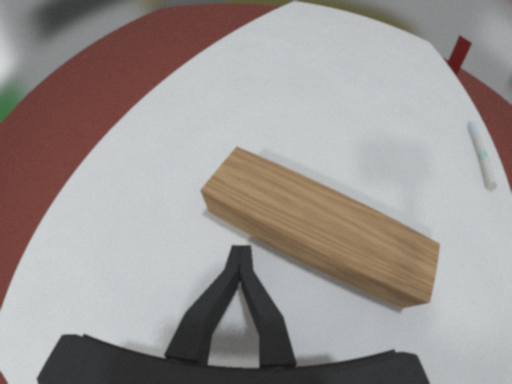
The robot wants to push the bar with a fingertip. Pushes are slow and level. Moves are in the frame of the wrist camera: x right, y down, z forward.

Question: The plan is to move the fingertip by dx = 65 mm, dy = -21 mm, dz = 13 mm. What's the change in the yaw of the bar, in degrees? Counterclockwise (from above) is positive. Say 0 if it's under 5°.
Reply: -19
